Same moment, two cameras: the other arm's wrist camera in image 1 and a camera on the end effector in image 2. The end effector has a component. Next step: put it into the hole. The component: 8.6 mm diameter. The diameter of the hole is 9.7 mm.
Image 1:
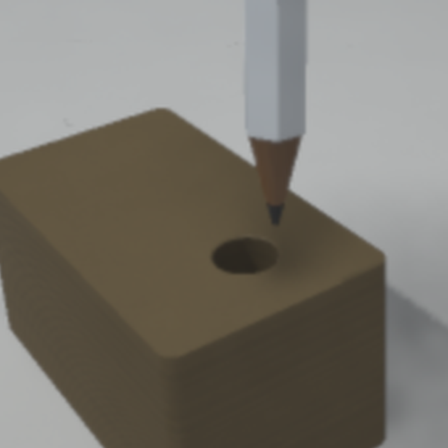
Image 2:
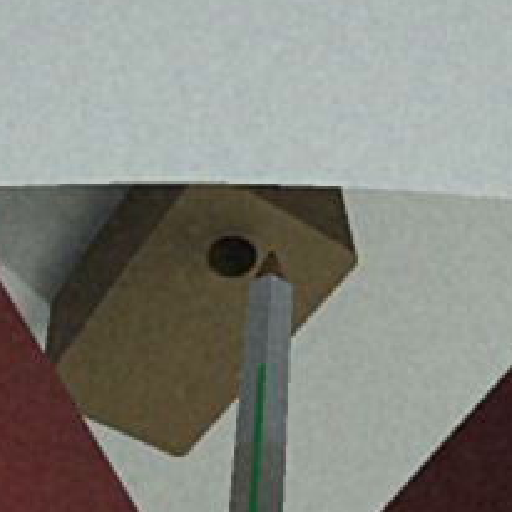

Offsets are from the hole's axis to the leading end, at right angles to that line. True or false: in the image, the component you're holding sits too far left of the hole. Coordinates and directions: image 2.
False
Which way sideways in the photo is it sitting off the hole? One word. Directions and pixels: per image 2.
right
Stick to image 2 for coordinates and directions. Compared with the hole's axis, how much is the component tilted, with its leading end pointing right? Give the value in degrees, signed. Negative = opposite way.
6
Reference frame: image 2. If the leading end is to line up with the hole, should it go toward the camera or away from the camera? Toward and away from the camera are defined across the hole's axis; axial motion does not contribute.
Away
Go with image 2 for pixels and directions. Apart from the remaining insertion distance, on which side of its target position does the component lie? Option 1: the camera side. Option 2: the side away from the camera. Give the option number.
1
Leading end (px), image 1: [275, 224]
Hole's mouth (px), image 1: [245, 254]
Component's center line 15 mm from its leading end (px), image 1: [275, 118]
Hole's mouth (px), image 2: [231, 257]
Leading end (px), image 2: [271, 252]
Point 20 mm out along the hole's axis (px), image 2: [236, 316]
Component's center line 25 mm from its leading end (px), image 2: [267, 332]
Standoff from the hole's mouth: 10.5 mm
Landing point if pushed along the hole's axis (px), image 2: [267, 223]
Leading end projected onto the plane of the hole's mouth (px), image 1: [278, 290]
